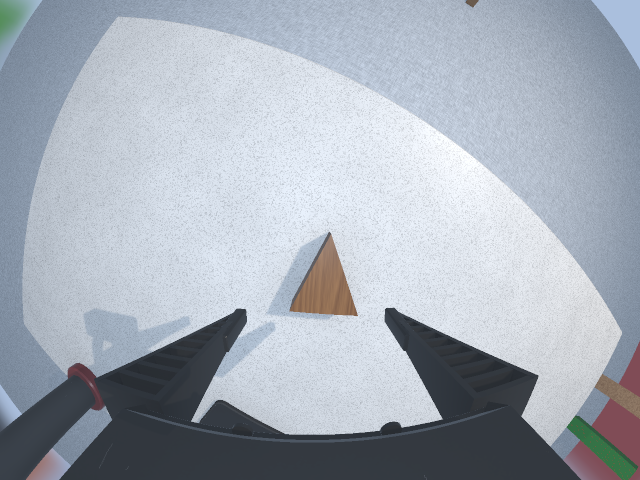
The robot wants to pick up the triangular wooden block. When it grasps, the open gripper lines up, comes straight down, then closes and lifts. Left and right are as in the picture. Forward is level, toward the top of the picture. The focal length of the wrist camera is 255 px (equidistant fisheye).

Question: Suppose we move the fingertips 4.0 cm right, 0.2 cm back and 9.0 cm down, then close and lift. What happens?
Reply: A finger hits the triangular wooden block on the way in.

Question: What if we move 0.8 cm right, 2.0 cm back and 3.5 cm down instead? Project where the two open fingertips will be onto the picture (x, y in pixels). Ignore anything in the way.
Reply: (271, 322) and (381, 321)

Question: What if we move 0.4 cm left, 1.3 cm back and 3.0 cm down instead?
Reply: (253, 316) and (367, 316)
